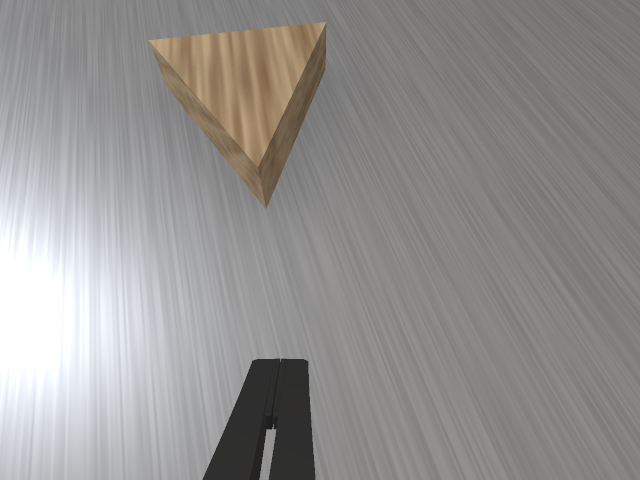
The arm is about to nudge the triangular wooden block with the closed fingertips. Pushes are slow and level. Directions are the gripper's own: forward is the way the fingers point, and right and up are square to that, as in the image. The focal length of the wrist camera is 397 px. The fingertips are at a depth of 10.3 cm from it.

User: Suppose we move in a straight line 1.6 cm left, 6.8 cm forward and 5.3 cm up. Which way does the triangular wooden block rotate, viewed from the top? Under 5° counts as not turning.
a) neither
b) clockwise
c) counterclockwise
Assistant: a
